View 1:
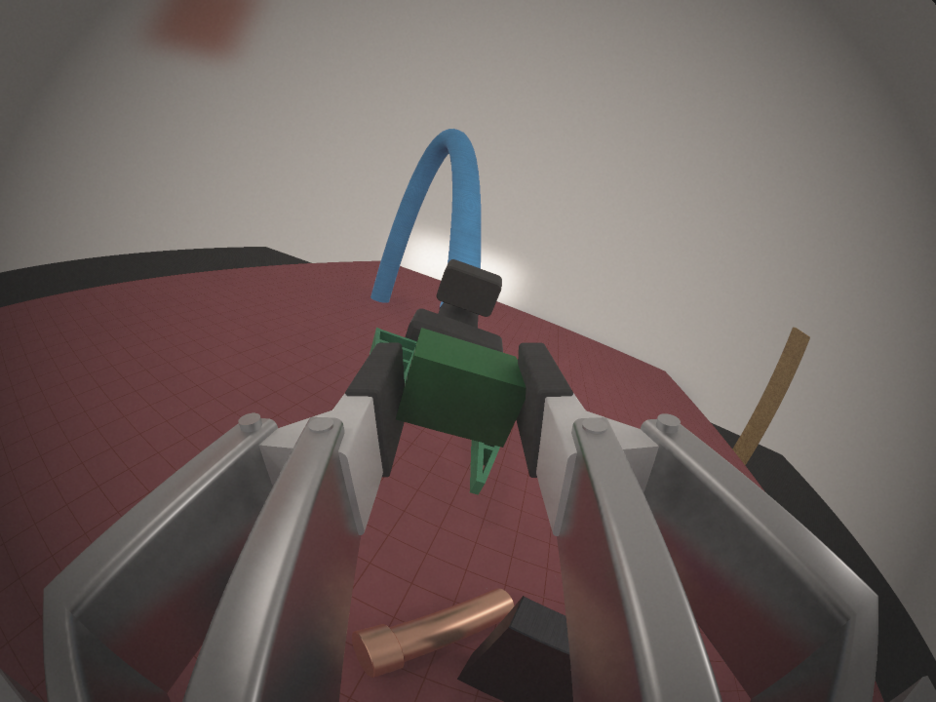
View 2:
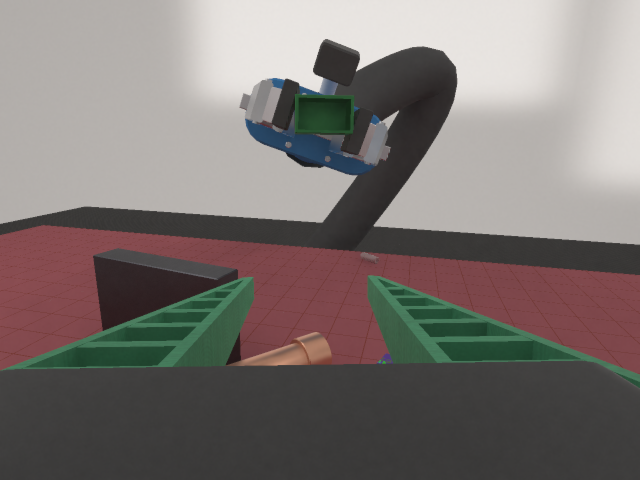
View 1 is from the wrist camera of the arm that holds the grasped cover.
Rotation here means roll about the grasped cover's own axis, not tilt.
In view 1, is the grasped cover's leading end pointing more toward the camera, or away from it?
Away
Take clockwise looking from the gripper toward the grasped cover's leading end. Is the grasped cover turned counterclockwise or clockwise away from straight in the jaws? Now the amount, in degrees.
Clockwise, 18 degrees
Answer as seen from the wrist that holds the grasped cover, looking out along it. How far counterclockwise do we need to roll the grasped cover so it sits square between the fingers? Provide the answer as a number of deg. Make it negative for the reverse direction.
18
